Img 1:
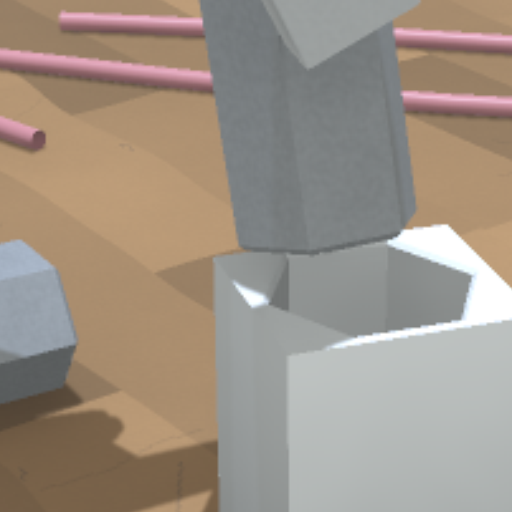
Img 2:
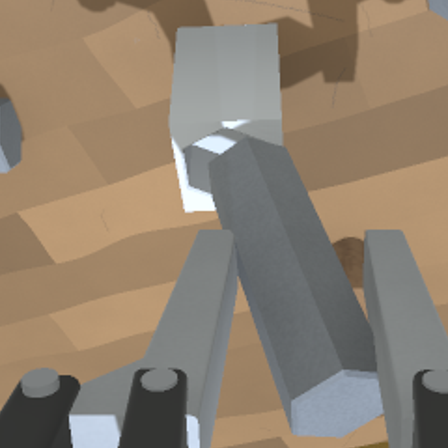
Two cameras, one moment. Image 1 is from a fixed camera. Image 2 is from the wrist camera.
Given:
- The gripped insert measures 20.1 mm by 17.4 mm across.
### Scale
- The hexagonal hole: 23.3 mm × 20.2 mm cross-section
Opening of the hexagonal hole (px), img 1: (372, 285)
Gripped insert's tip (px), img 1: (330, 234)
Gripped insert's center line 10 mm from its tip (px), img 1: (316, 141)
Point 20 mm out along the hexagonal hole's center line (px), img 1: (376, 107)
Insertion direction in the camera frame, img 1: [-0.04, 0.85, 0.52]
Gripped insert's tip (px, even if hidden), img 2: (247, 170)
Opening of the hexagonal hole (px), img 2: (230, 168)
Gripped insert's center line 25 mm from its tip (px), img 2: (278, 248)
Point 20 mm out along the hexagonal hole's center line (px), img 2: (229, 234)
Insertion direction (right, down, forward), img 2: [-0.04, -0.77, 0.64]
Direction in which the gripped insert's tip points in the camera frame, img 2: [-0.28, -0.69, 0.67]
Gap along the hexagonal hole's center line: 4.6 mm
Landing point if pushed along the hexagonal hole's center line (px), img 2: (247, 156)
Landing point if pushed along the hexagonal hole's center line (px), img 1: (329, 273)
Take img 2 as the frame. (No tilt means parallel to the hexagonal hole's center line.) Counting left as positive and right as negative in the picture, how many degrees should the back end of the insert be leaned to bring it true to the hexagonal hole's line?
14°
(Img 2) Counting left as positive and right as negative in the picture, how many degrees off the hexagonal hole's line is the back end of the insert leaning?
-14°
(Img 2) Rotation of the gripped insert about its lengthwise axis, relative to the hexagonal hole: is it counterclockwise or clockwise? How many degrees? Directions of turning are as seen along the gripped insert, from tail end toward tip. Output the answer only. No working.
Clockwise, 1°
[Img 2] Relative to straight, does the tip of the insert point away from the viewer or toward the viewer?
away
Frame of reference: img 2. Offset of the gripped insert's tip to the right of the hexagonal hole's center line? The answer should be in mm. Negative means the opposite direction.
3.9
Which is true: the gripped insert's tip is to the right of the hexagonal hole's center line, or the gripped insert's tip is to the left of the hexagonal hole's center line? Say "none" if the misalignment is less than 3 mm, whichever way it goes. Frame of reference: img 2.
Right
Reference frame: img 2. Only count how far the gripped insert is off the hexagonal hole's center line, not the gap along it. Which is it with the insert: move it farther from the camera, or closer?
Move it farther from the camera, 3.6 mm.
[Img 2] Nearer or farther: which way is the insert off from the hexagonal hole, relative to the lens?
Nearer
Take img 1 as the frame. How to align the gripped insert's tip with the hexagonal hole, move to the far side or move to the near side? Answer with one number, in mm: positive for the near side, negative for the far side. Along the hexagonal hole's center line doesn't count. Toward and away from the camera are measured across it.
2.6
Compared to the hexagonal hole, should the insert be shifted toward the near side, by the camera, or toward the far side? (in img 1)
Toward the near side, 2.6 mm.
